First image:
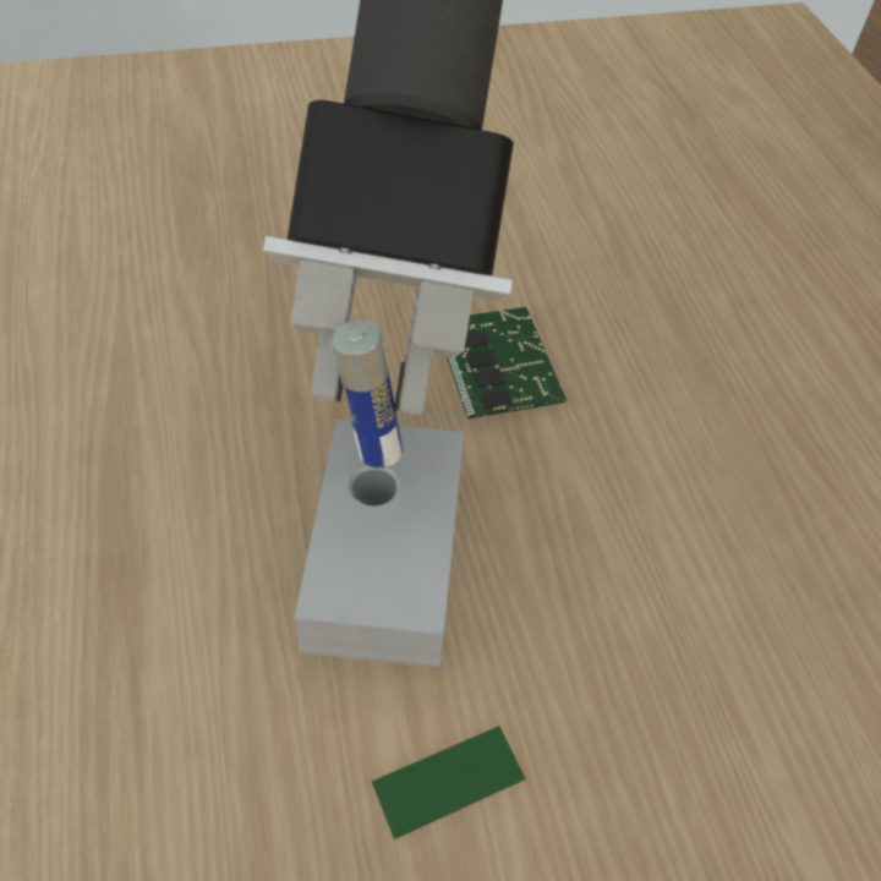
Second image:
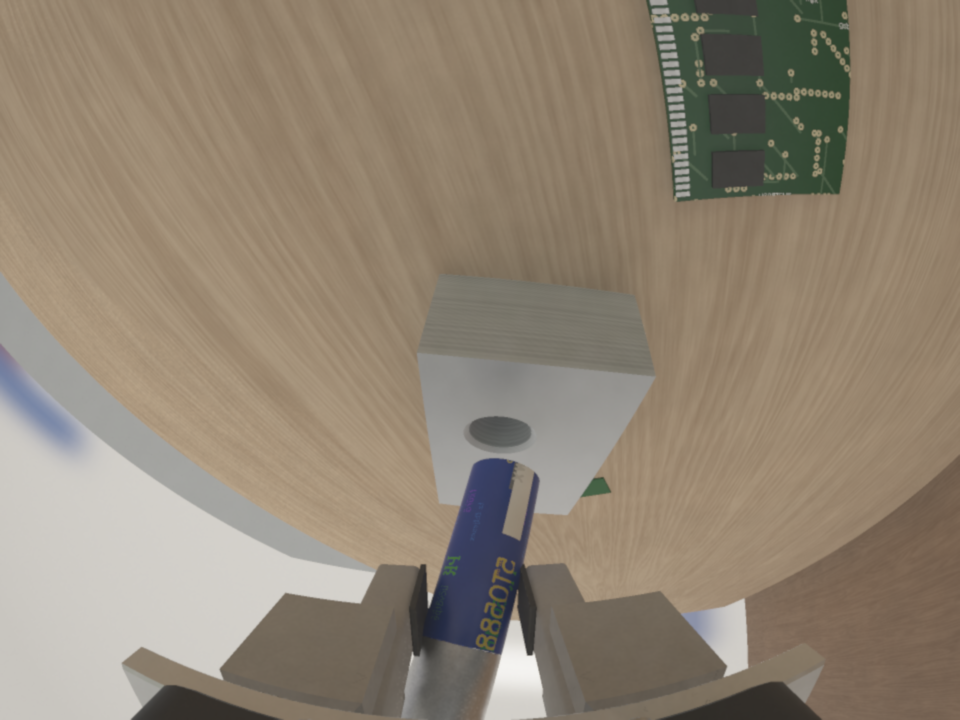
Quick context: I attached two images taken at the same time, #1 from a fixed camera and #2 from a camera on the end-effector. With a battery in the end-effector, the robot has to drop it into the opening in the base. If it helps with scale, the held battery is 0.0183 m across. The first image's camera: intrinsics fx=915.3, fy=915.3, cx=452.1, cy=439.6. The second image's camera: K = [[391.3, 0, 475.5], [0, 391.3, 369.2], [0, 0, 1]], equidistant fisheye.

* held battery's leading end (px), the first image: (381, 451)
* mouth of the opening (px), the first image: (374, 485)
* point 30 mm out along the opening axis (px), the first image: (373, 442)
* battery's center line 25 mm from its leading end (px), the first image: (372, 411)
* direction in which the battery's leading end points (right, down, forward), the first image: [0.08, 0.66, 0.75]
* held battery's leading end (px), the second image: (505, 475)
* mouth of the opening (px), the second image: (499, 436)
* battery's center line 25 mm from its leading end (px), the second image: (483, 565)
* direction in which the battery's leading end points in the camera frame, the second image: [0.25, -0.71, 0.66]
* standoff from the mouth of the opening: 15.6 mm
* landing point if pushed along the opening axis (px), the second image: (509, 425)
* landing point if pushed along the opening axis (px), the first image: (381, 473)
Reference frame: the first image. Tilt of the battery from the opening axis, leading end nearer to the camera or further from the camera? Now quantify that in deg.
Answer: 4° nearer
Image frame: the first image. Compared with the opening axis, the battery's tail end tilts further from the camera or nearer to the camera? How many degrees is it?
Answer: 4° further
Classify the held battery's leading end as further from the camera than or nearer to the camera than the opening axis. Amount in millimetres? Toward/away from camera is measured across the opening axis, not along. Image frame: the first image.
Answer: 6.1 mm further
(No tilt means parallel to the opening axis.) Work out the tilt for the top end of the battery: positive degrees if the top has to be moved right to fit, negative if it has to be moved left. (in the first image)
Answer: +8°
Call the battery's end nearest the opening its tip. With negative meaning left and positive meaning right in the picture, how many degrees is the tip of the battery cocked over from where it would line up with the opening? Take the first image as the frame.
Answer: 8°
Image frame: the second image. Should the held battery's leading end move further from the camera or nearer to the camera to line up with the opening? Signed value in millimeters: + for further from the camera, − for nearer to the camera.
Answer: 6.4
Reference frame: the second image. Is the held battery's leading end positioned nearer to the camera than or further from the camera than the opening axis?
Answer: nearer
